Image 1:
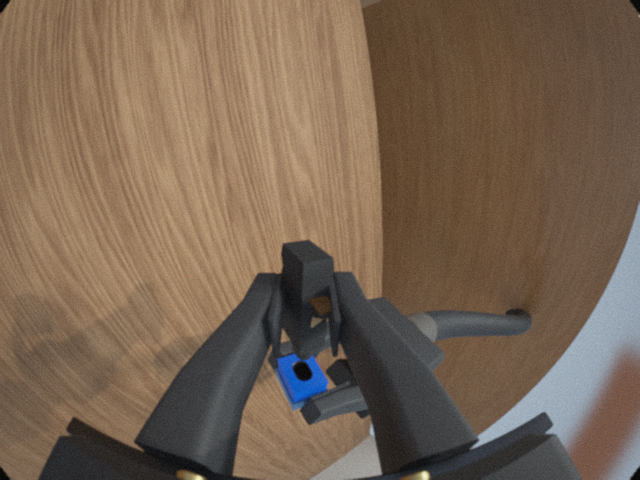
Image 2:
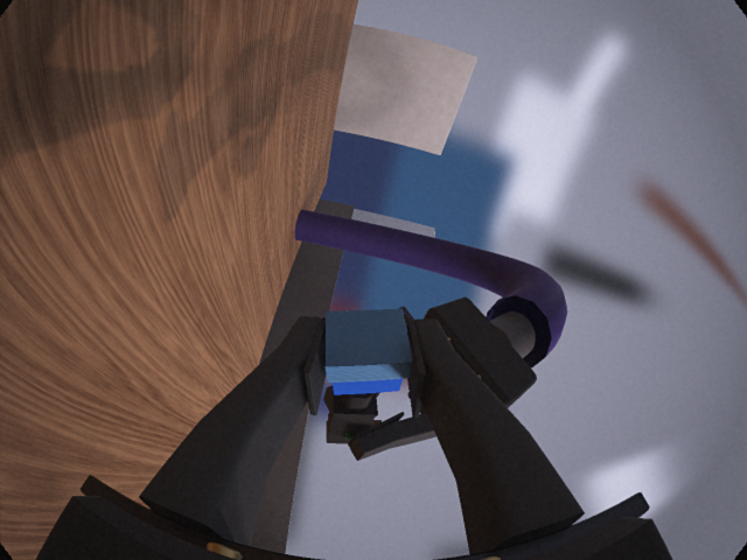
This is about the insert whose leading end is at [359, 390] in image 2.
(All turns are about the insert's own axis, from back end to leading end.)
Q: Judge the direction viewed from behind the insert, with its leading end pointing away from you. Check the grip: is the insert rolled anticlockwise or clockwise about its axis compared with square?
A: Anticlockwise

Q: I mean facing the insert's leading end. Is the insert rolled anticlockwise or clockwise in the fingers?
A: Clockwise

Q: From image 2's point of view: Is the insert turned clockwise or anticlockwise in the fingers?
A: Clockwise

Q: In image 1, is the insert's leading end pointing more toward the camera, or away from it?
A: Away
